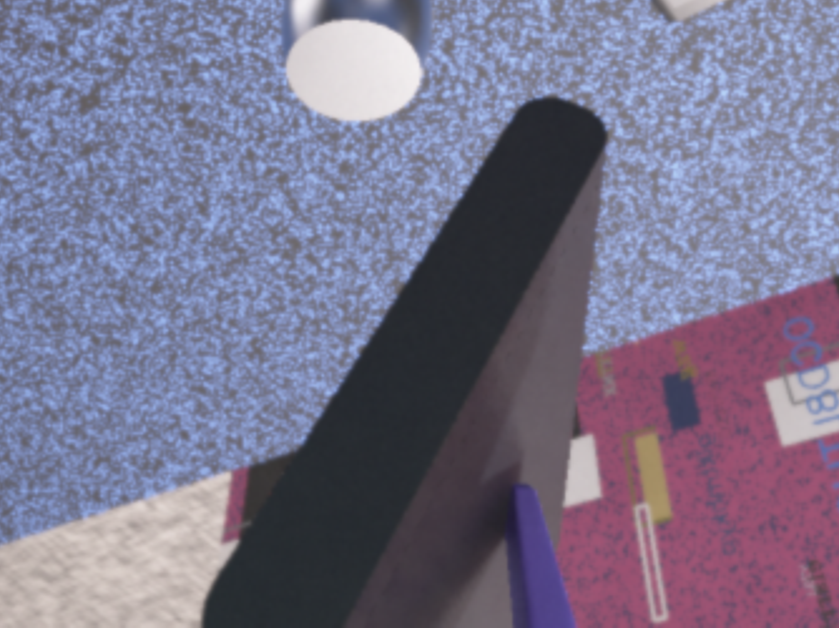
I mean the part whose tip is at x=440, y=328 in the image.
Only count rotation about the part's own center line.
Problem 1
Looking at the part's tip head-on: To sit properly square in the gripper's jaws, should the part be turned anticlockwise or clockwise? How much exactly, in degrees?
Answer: Anticlockwise, 31°
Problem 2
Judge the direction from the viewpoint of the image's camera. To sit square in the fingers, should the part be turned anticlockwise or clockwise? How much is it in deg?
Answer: Anticlockwise, 31°
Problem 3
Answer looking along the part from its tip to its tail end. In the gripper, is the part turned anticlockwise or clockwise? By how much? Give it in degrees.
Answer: Clockwise, 31°
